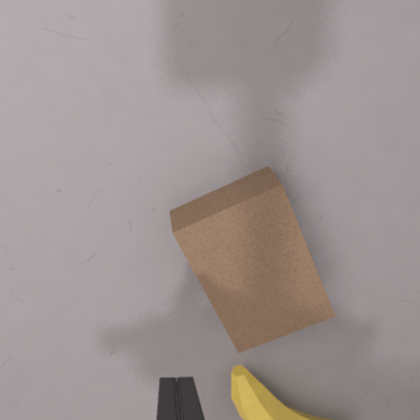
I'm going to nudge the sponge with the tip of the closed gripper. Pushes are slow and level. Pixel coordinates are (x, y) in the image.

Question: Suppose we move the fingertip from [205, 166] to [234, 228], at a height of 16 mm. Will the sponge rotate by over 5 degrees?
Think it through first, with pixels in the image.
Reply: In the image, it goes mostly down.
The center of mass is at [252, 263].
The push's line passes through the center of mass.
Pushing down, through the center of mass, slides it with almost no turn.
Answer: No
